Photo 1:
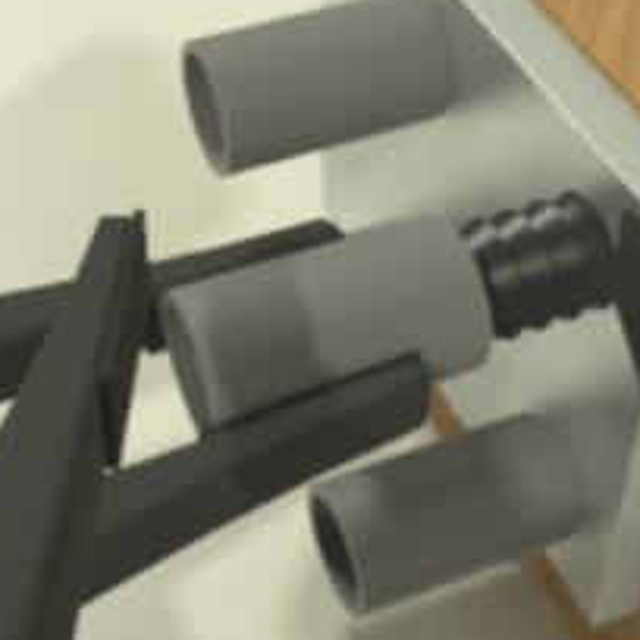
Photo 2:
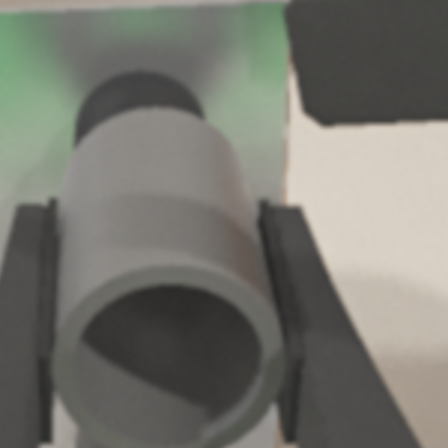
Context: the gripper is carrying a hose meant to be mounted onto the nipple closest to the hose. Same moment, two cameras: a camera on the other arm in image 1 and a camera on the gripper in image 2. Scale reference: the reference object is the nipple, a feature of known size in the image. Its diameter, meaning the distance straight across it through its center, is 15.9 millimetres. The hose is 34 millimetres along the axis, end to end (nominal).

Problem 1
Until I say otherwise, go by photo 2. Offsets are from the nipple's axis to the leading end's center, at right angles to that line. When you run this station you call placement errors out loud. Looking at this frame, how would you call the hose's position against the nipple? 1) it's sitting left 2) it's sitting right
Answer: 2

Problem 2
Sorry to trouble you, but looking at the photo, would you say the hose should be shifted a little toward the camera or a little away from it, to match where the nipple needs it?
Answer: away
